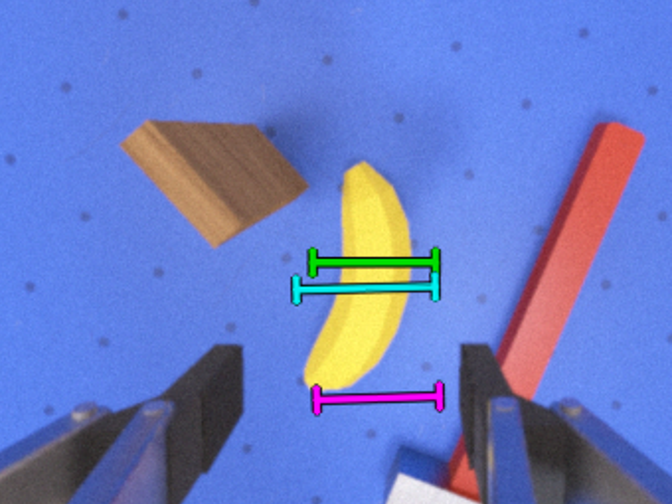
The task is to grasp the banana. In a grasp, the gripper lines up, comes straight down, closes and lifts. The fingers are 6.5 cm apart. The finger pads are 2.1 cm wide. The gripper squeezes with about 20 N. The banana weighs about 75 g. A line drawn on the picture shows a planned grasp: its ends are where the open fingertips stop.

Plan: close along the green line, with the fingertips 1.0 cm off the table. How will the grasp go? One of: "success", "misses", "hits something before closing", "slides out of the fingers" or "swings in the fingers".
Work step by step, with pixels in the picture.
Open fingertips: [312, 262] and [435, 262]
Way in: clear.
The fingers overlap it by 2.1 cm from their tips.
Width at the pads: 3.6 cm
Once gripped, the pads press on it head-on.
Weight: about 75 g
Center of mass: [364, 287], 1.4 cm horizontally from the middle of where it's gripped
The pads can hold that.
Answer: success
